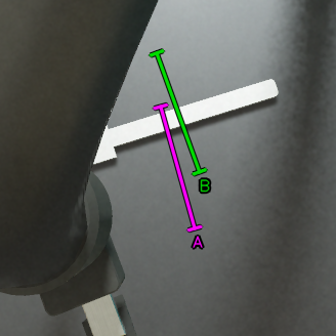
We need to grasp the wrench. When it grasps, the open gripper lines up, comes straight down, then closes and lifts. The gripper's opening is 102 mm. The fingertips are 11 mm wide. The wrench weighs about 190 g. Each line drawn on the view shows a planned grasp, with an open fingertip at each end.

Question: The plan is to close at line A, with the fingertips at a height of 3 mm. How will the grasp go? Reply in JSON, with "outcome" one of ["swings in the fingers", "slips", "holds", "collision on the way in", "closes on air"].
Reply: {"outcome": "holds"}
